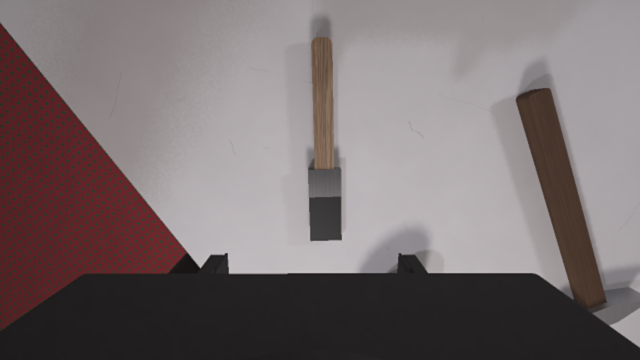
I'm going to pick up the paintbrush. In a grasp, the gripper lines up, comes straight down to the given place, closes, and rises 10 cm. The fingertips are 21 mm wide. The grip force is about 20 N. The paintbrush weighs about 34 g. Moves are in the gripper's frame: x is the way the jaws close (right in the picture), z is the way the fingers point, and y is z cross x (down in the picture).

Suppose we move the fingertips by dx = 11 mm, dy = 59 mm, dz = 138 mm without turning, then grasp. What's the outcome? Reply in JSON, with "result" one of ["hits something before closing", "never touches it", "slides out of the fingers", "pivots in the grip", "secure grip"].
{"result": "never touches it"}
